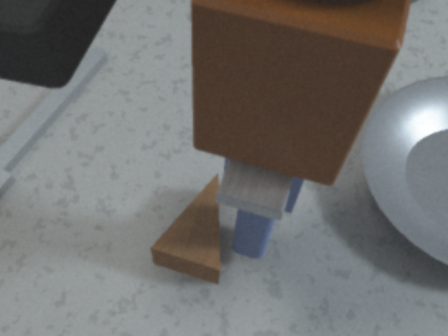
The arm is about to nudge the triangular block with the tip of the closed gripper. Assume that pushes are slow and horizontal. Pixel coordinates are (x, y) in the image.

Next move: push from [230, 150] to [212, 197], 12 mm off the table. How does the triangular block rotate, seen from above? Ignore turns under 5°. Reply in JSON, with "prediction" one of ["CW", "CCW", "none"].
{"prediction": "none"}
